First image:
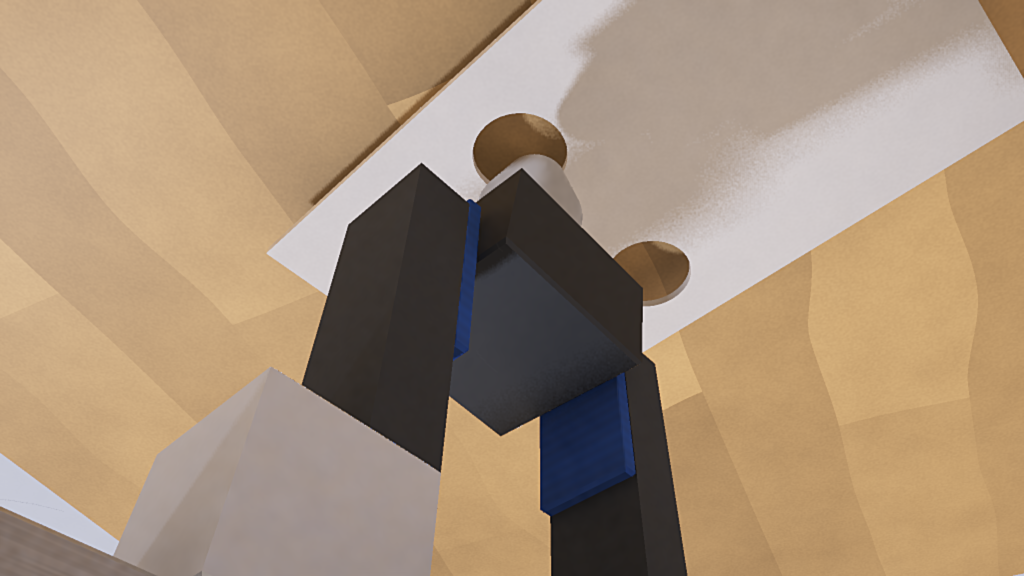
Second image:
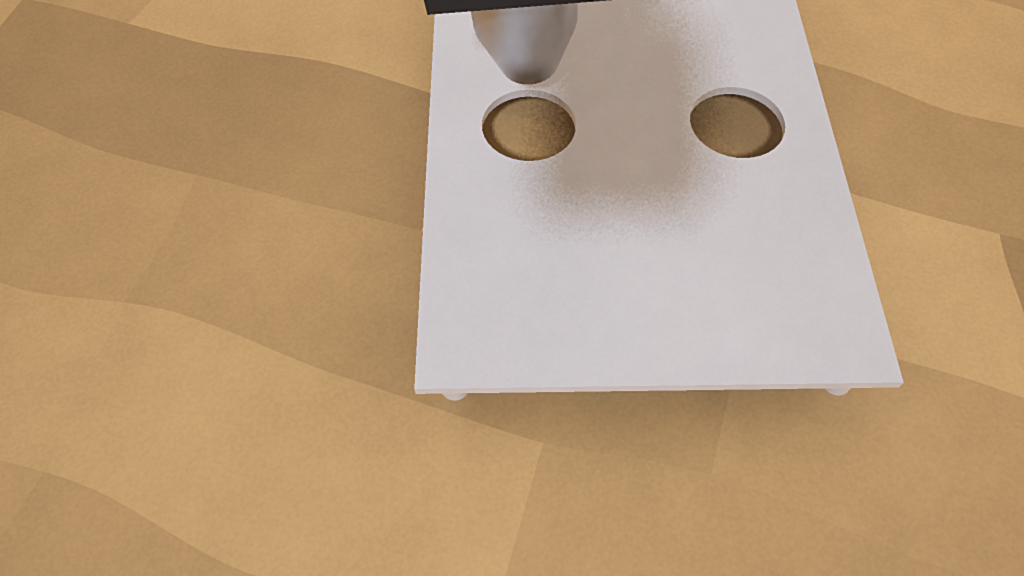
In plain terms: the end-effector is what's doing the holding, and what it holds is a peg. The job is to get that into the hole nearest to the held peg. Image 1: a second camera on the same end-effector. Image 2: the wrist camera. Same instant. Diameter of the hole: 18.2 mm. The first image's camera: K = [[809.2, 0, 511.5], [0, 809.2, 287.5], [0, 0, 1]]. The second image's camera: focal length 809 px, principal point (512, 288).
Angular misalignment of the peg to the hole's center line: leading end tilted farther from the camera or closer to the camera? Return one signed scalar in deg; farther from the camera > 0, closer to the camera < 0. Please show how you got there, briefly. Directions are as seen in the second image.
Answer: Leading end at (529, 61)
10 mm back along its center line: (525, 21)
If it were straight, that would be at (530, 17)
The difference has a component of 3.6 px closer to the camera
At about 4.03 px/mm, that's 3.6 / 4.03 = 0.9 mm
Its rear end leans asin(0.9 / 10) = 5° that way, so its leading end points farther from the camera
So: 5
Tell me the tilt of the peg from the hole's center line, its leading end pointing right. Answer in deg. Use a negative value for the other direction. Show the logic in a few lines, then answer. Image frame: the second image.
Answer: Leading end at (529, 61)
10 mm back along its center line: (525, 21)
If it were straight, that would be at (530, 17)
The difference has a component of 4.8 px left
At about 5.85 px/mm, that's 4.8 / 5.85 = 0.8 mm
Its rear end leans asin(0.8 / 10) = 5° that way, so its leading end points right
So: 5
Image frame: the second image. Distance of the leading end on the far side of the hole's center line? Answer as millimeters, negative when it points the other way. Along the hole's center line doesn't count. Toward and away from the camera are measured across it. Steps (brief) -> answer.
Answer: The second image: leading end at (529, 61), hole at (528, 124)
The first image: leading end at (535, 180), hole at (520, 156)
Let g be the gap along the axis, d the offset away from the second image's camera, and s the offset to the right in the second image
s ≈ -0.1 mm
In the second image it looks 11.2 mm out along the axis: 0.67 g + 0.74 d = 11.2
In the first image it looks 4.3 mm out along the axis: 0.52 g - 0.56 d + 0.65 s = 4.3
Solving: g = 12.5 mm, d = 3.8 mm
So: 3.8
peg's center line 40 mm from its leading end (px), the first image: (505, 335)
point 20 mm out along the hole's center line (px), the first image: (520, 216)
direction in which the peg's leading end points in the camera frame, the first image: [0.13, -0.64, 0.76]
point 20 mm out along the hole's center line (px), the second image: (530, 44)
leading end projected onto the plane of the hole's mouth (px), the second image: (528, 109)
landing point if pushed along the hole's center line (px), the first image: (534, 144)
